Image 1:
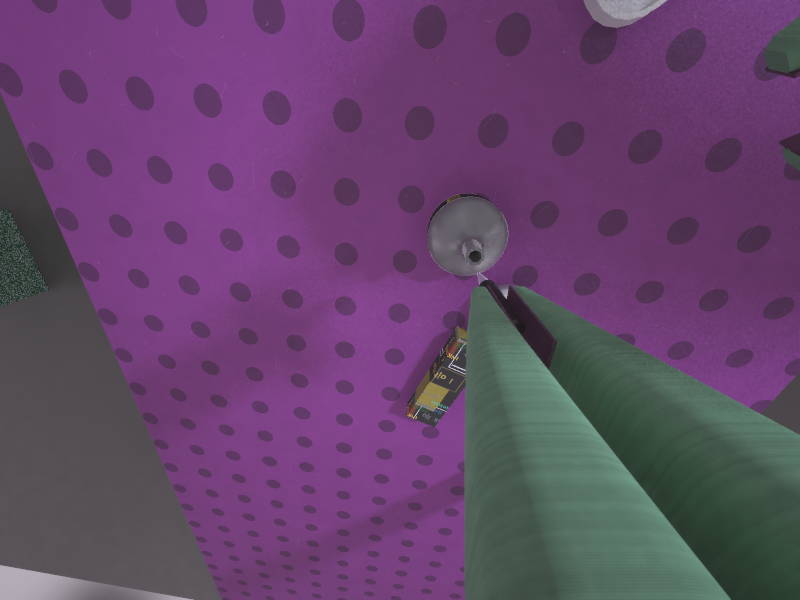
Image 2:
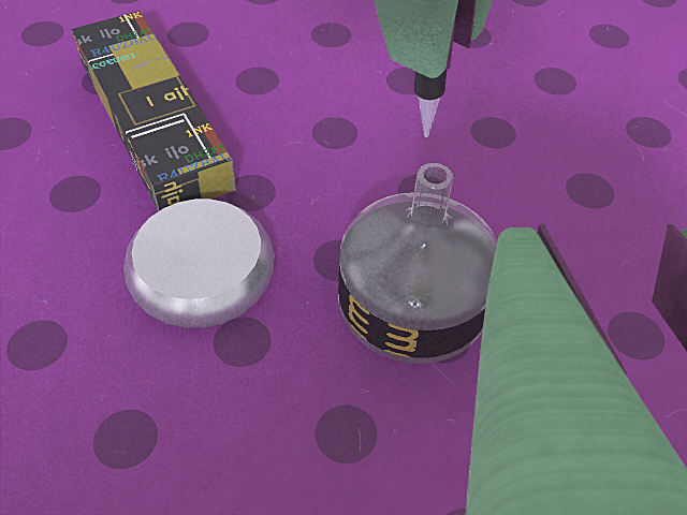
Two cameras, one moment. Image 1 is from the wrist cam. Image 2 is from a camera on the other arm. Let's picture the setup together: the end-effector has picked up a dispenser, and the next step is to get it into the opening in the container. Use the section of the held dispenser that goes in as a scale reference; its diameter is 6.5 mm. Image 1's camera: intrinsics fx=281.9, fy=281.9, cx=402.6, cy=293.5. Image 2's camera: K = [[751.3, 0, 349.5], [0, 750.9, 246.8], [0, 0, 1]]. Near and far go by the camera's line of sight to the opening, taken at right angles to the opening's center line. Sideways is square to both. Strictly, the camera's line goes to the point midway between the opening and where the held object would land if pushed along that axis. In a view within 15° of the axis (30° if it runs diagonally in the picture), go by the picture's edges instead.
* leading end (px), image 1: (478, 273)
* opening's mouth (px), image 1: (475, 256)
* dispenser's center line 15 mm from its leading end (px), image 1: (485, 284)
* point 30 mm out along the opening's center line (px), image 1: (483, 276)
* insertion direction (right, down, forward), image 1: [0.09, -0.43, 0.90]
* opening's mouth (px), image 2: (435, 175)
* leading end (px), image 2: (426, 135)
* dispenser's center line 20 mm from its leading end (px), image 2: (429, 84)
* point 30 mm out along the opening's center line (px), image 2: (448, 98)
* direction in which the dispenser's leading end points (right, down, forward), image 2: [0.03, 0.57, 0.82]
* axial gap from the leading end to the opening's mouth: 13 mm
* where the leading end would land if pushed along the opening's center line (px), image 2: (421, 168)
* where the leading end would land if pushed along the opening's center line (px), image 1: (474, 264)
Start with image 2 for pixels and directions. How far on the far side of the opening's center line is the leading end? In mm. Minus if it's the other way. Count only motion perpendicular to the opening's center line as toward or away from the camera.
2
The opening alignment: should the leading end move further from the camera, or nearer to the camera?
nearer
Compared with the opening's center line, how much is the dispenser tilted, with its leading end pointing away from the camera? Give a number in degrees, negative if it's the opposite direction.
4
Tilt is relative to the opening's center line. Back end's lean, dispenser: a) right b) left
b
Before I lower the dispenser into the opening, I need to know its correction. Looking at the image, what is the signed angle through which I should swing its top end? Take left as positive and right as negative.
-3°
